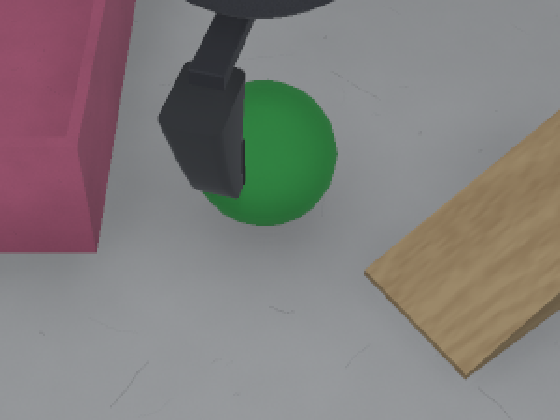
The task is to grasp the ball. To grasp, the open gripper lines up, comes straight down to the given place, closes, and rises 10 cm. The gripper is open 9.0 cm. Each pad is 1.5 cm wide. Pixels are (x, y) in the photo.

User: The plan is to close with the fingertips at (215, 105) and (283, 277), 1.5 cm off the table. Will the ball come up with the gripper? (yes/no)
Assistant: yes
